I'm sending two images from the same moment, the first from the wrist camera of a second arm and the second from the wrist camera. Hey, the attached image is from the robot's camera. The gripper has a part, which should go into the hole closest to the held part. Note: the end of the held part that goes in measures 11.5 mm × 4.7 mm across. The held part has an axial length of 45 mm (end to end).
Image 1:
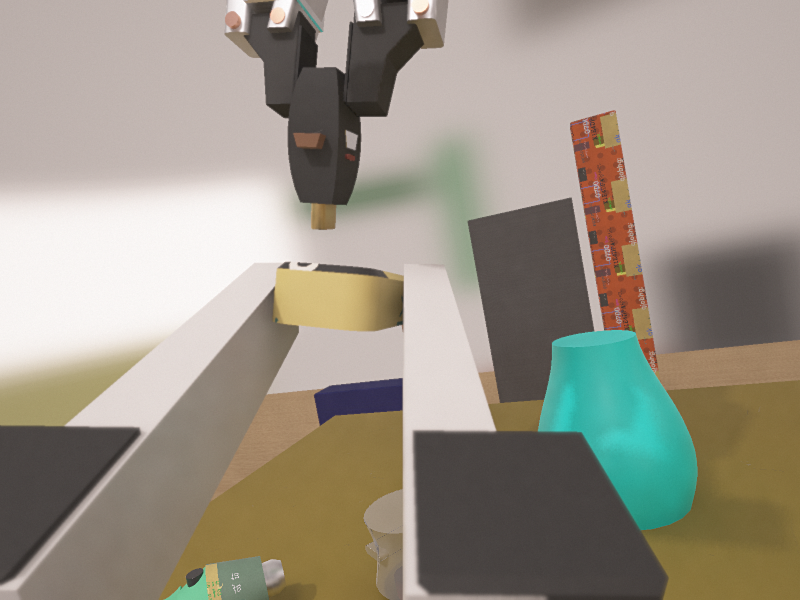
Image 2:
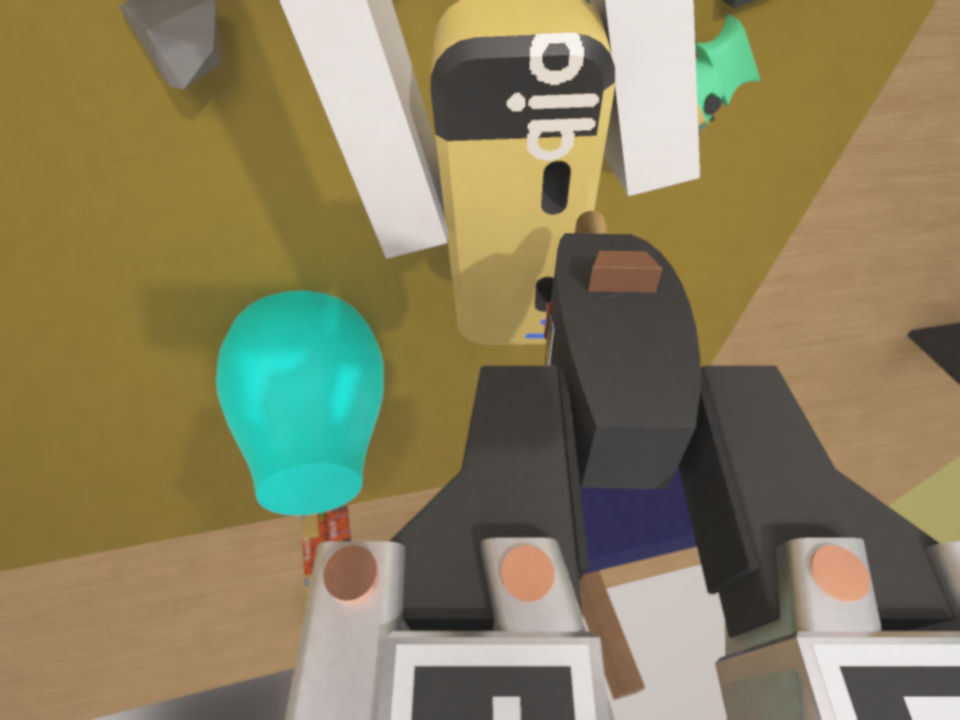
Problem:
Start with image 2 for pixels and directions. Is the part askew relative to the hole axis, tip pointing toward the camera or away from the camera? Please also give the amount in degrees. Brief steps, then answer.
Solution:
If it were straight, the part would be seen about 43° from end-on
It's seen about 33° from end-on
Its back end leans 43 - 33 = 10° toward the camera, so its tip points away from the camera
Answer: away, 10°
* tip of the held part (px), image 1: (323, 228)
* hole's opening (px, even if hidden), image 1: (331, 268)
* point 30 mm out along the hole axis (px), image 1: (340, 169)
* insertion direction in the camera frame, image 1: [-0.09, 1.00, 0.02]
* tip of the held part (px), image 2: (586, 239)
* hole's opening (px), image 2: (555, 188)
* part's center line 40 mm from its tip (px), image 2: (626, 424)
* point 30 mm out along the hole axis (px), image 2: (572, 316)
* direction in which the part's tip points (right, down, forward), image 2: [0.03, -0.70, 0.71]
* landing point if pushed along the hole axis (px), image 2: (579, 194)
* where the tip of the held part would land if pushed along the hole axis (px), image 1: (320, 267)
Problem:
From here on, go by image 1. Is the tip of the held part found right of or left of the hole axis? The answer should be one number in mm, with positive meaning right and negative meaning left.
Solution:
-3.5
